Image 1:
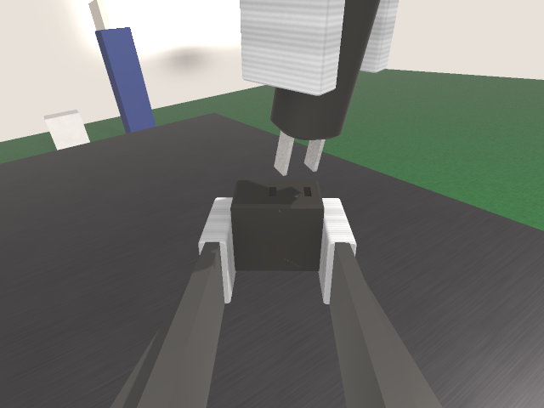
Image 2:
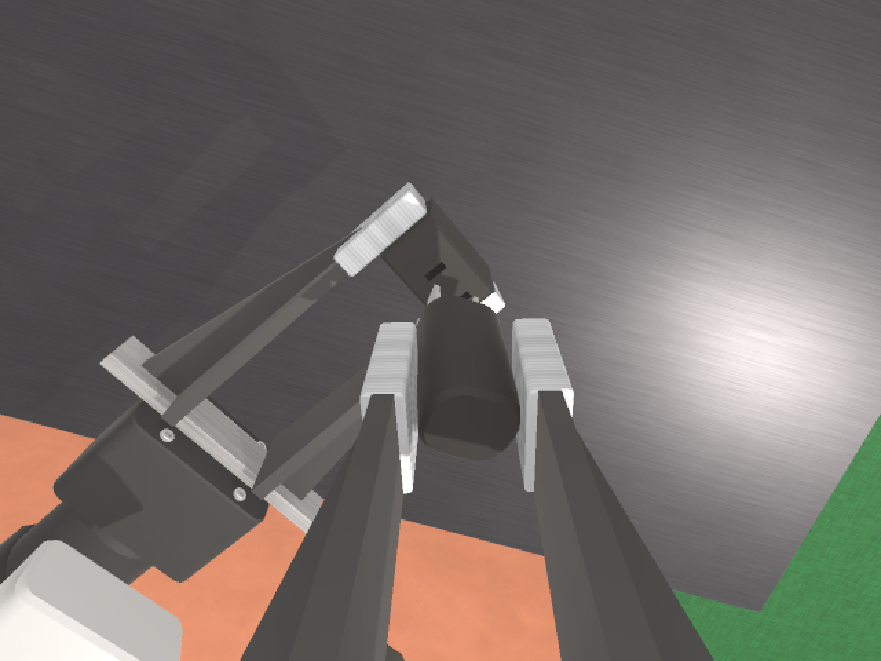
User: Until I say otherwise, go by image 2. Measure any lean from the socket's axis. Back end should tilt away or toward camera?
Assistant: toward

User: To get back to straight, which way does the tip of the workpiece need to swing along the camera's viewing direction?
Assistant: Away from the camera

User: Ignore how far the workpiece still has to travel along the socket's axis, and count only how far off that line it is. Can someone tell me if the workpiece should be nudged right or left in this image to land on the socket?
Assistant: It should be nudged left.

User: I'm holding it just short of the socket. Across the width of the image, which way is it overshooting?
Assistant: To the right.

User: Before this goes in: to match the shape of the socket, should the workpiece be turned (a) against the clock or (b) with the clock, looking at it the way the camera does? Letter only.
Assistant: b

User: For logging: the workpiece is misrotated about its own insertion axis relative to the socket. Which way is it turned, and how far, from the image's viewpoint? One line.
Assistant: counterclockwise 29 degrees

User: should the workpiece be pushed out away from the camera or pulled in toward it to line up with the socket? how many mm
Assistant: pulled in toward the camera, 1.2 mm

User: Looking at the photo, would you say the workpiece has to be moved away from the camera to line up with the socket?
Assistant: No

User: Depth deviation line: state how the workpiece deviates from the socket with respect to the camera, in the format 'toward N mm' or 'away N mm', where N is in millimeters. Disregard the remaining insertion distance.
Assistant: away 1.2 mm

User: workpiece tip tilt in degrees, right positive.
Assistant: -2

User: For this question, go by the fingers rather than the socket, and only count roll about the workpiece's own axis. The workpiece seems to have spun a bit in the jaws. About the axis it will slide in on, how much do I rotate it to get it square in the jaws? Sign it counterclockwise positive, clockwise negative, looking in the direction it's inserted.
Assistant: 24°

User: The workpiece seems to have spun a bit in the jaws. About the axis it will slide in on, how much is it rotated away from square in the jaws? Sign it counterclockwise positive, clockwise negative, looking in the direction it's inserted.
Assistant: -24°
